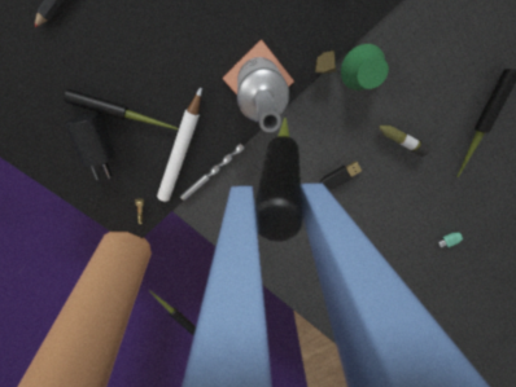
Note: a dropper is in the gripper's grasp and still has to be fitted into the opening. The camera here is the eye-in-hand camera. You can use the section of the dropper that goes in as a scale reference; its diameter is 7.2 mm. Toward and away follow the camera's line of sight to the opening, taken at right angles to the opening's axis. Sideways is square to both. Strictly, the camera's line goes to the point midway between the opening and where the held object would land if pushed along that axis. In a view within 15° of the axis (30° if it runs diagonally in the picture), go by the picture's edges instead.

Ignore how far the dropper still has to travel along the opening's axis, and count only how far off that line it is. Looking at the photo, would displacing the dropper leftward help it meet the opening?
Yes
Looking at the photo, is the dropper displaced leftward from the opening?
No
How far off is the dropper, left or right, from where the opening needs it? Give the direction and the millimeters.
8.1 mm right
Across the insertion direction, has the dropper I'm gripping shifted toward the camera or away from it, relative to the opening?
It has shifted toward the camera.
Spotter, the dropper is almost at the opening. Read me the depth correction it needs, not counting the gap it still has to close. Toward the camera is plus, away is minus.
-1.8 mm
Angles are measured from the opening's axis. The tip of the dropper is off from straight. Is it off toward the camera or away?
away
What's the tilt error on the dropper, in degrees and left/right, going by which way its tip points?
7° right
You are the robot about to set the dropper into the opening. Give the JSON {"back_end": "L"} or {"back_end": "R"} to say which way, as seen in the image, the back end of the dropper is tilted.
{"back_end": "L"}
